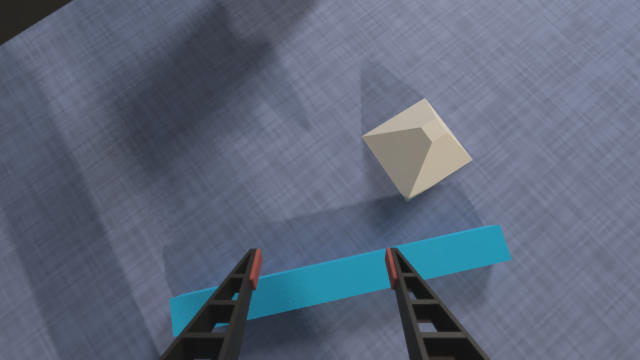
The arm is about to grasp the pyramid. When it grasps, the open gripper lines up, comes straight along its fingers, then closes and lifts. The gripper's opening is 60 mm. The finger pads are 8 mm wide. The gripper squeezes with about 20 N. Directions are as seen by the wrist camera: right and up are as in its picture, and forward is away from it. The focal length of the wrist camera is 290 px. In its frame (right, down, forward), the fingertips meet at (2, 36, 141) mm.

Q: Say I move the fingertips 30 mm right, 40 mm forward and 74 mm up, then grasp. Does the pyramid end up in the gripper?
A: No.

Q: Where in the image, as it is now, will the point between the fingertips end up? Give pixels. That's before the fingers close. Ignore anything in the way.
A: (370, 118)

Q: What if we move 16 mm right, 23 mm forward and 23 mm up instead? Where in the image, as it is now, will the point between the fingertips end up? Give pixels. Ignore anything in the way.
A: (350, 202)

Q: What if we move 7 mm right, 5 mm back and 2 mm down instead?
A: (338, 259)

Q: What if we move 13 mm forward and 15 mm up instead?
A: (322, 218)

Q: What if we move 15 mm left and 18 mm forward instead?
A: (295, 245)

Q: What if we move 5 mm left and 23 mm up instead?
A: (311, 206)

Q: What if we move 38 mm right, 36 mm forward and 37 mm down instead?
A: (384, 298)

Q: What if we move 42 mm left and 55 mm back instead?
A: (183, 300)
